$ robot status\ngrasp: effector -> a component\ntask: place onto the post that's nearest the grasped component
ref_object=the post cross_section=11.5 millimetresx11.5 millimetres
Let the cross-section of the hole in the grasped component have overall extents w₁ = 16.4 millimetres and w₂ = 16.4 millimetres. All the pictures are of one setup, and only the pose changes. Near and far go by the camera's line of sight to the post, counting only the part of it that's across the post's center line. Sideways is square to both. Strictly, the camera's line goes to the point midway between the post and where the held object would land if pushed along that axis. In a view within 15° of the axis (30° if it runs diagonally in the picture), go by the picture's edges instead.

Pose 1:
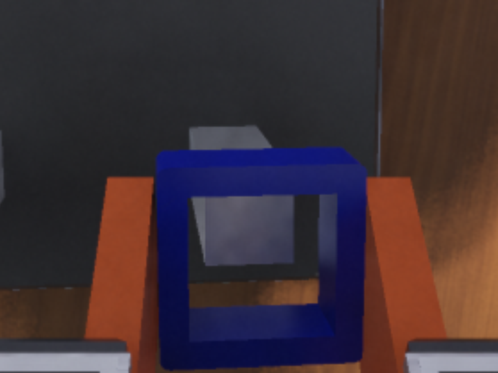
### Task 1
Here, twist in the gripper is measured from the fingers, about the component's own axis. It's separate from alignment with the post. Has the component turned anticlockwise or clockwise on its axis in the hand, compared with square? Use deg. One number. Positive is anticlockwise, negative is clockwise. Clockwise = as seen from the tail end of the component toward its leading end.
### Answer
0
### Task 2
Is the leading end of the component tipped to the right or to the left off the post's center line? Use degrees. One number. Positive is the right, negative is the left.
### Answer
0
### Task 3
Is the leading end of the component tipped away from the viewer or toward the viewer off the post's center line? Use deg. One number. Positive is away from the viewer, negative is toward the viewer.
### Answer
0
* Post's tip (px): [249, 221]

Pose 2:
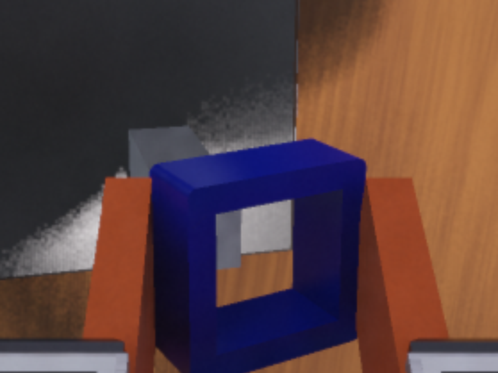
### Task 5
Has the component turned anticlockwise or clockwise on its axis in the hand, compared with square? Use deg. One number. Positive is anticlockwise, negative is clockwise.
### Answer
0
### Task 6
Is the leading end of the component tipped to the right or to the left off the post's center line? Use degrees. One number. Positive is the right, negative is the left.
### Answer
-14
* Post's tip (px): [203, 235]

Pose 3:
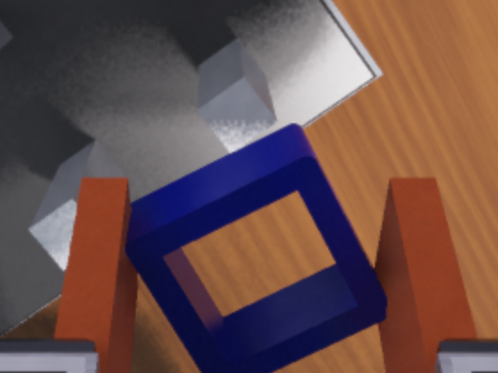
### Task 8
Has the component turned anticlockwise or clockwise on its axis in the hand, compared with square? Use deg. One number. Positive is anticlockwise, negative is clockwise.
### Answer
27
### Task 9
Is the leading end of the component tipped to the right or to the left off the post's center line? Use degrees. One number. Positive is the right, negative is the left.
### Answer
-3
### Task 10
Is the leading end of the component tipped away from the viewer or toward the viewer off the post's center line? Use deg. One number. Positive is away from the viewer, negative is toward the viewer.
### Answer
-5
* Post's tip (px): [237, 115]

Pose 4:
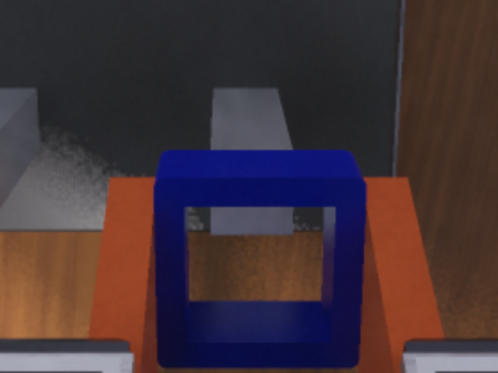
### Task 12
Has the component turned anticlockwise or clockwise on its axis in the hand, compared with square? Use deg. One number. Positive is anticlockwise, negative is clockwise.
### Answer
0
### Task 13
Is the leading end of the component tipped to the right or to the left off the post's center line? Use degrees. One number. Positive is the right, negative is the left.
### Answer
0
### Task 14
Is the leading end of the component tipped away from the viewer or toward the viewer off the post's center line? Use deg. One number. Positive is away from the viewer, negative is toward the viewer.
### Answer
0
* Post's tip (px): [251, 196]

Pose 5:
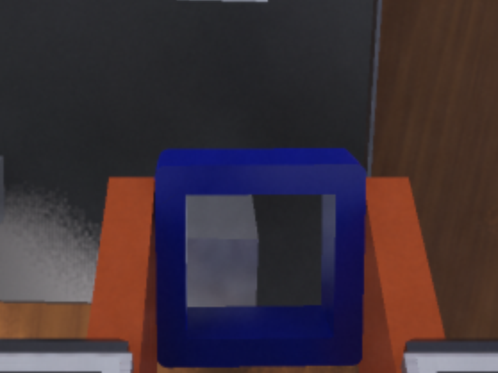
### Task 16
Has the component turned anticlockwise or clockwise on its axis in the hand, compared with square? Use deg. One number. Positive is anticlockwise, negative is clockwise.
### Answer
0
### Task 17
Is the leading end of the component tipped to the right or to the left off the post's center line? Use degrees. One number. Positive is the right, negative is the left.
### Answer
-1
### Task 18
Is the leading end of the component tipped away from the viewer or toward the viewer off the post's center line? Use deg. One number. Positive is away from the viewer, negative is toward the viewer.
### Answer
4
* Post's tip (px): [214, 278]

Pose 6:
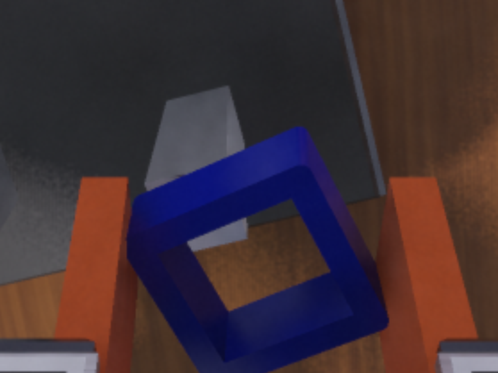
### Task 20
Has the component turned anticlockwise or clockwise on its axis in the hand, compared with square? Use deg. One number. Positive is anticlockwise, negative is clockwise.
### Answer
27
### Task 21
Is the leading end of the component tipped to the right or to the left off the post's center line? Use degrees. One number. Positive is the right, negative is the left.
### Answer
2
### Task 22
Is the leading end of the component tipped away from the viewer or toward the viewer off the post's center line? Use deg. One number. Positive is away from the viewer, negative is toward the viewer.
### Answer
-6
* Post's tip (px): [196, 211]

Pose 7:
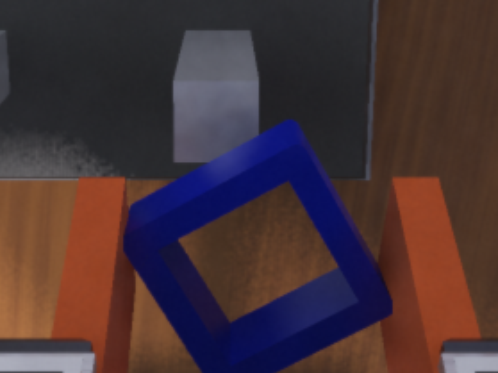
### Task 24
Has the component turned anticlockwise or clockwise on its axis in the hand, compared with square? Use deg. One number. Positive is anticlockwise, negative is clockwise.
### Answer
30
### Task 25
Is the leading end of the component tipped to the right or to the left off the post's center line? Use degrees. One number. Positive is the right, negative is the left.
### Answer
0
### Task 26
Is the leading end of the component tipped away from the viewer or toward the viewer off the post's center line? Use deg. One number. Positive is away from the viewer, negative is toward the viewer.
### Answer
0
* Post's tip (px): [216, 122]
